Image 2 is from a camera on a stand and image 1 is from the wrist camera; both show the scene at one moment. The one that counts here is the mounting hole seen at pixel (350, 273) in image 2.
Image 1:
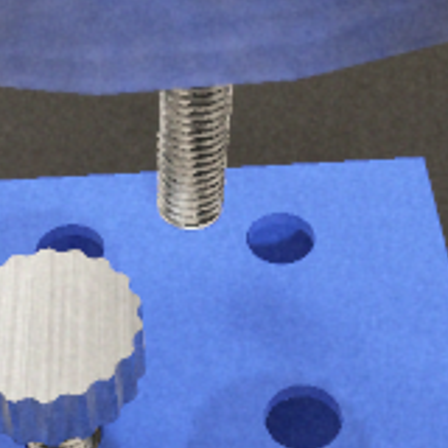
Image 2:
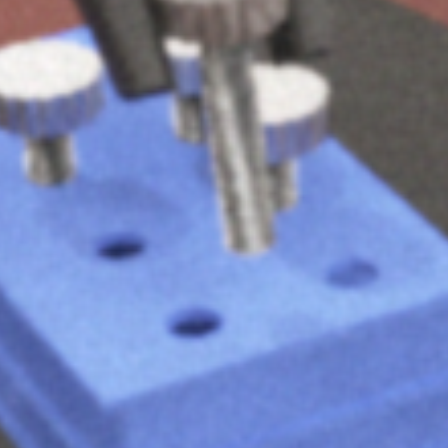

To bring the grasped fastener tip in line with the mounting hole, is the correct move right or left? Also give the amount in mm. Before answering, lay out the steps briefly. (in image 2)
Tip at (250, 243), mounting hole at (350, 273)
Gap along the axis ≈ 8.8 mm
Pushed straight in, it lands at (254, 294)
Its miss has a component of 97.4 px left
Scale that way ≈ 6.7 px/mm
Offset = 97.4 / 6.7 = 14.5 mm
So: right, 14.5 mm

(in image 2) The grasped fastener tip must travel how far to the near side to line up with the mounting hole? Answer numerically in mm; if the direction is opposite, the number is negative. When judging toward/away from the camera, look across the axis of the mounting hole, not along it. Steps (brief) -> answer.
Image 2: tip at (250, 243), mounting hole at (350, 273)
Image 1: tip at (190, 208), mounting hole at (69, 250)
Let g be the gap along the axis, d the offset away from image 2's camera, and s the offset to the right in image 2
s ≈ -14.6 mm
In image 2 it looks 5.2 mm out along the axis: 0.85 g + 0.52 d + 0.01 s = 5.2
In image 1 it looks 2.8 mm out along the axis: 0.67 g - 0.62 d + 0.4 s = 2.8
Solving: g = 8.9 mm, d = -4.3 mm
So: -4.3

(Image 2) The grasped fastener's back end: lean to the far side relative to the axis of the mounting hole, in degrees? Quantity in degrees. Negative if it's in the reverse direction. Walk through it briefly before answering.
If it were straight, the grasped fastener would be seen about 59° from end-on
It's seen about 57° from end-on
Its back end leans 59 - 57 = 2° to the near side, so its tip points to the far side
So: -2

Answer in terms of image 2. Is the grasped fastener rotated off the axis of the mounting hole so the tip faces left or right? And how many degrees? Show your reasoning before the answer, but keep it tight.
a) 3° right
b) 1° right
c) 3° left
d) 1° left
Tip at (250, 243)
30 mm back along its center line: (227, 68)
If it were straight, that would be at (239, 63)
The difference has a component of 11.7 px left
At about 7.02 px/mm, that's 11.7 / 7.02 = 1.7 mm
Its back end leans asin(1.7 / 30) = 3° that way, so its tip points right
So: a

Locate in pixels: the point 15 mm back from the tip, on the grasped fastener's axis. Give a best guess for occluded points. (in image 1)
(194, 113)

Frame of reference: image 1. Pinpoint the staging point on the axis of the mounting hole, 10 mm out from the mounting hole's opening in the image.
(62, 193)

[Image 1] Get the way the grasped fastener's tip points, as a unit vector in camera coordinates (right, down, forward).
[-0.06, 0.79, 0.62]

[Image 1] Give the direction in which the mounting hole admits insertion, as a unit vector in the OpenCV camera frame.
[0.01, 0.78, 0.63]

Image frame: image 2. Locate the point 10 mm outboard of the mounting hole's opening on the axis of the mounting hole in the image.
(348, 216)

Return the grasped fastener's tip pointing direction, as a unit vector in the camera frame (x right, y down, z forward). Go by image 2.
[0.08, 0.84, 0.54]

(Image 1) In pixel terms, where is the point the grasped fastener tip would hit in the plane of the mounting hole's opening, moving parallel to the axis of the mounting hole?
(192, 258)
